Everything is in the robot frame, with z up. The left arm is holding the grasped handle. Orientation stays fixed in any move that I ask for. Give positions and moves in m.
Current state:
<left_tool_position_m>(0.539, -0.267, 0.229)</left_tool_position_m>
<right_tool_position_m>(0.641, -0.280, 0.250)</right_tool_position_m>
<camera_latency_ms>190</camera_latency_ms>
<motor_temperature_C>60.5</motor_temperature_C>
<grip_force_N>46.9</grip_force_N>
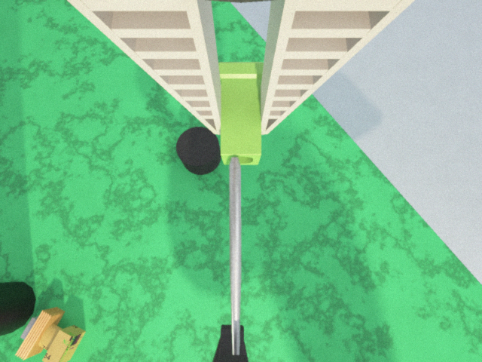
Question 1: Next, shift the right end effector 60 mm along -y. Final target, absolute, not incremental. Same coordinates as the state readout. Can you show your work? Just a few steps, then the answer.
Now at (0.641, -0.280, 0.250)
Move by (0.000, -0.060, 0.000)
x: 0.641 + 0.000 = 0.641
y: -0.280 - 0.060 = -0.340
z: 0.250 + 0.000 = 0.250
So: (0.641, -0.340, 0.250)
